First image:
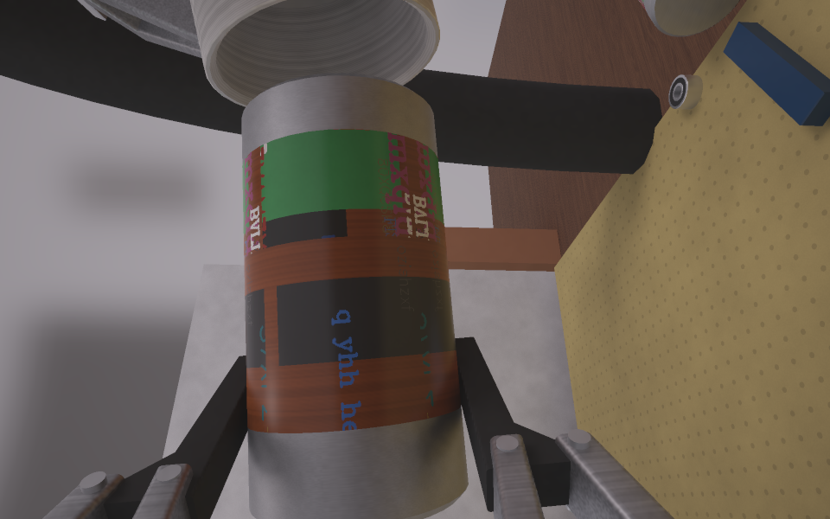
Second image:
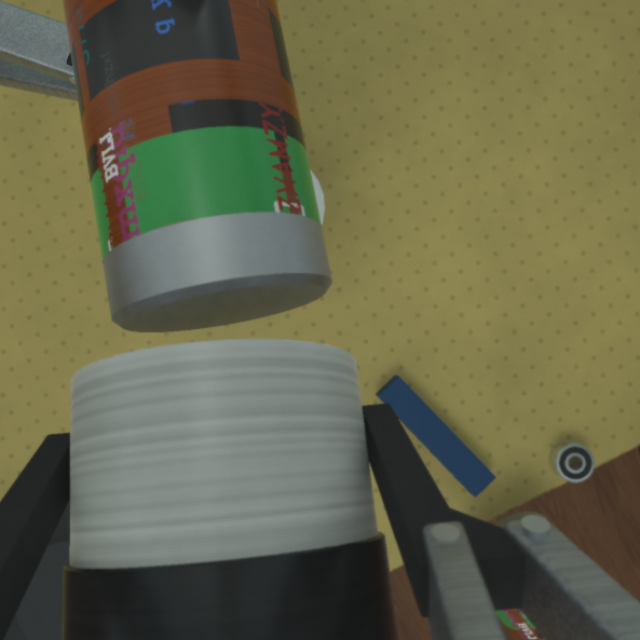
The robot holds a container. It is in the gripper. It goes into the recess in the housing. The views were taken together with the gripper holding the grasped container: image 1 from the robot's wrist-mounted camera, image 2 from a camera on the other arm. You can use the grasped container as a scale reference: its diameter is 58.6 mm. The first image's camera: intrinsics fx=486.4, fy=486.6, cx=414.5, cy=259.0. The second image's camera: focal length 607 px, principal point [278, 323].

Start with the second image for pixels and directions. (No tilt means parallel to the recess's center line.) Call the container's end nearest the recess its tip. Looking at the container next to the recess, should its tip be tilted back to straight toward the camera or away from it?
Its tip should be tilted back toward the camera.
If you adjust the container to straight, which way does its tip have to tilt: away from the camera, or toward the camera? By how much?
Toward the camera, 8 degrees
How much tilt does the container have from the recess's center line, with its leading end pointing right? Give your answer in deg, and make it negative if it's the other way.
6
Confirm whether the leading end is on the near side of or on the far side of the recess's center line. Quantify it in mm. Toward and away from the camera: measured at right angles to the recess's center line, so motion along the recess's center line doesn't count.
1 mm to the near side
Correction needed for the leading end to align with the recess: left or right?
Left
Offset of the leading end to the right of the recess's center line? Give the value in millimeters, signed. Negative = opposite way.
3
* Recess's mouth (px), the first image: [328, 64]
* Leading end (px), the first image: [340, 121]
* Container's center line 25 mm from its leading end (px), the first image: [345, 197]
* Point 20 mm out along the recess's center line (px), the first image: [342, 125]
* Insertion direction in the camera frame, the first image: [-0.23, -0.97, 0.08]
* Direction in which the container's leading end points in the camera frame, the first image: [-0.08, -0.98, 0.17]
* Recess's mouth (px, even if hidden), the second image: [217, 375]
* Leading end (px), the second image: [225, 310]
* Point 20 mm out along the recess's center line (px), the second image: [212, 302]
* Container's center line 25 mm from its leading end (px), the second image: [209, 220]
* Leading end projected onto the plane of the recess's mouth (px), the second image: [229, 374]
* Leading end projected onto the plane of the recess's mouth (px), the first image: [328, 69]
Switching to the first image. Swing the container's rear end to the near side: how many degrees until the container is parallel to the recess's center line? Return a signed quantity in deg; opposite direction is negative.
-5
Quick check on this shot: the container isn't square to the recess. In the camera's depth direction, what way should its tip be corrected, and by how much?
Toward the camera, 5°
